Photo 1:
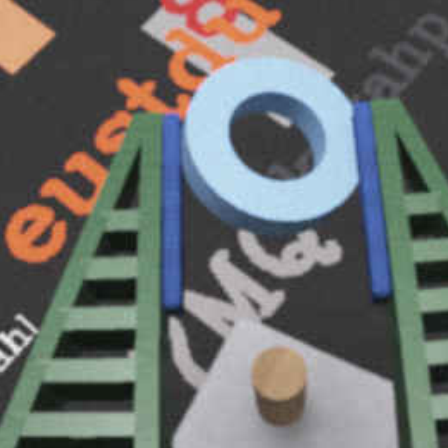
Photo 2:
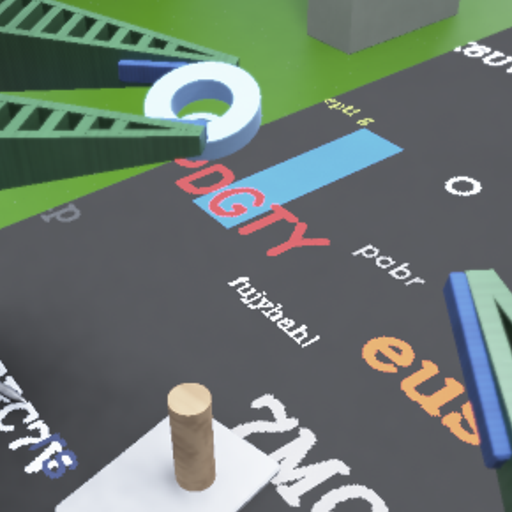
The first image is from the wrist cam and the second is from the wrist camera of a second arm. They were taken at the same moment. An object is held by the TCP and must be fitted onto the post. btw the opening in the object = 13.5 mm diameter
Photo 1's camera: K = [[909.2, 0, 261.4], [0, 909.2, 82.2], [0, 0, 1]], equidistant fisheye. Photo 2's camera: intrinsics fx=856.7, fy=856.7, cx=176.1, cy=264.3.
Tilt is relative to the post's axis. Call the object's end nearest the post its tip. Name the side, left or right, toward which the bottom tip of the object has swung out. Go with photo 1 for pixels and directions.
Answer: left
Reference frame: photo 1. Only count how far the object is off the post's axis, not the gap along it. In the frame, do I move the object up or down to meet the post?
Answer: down
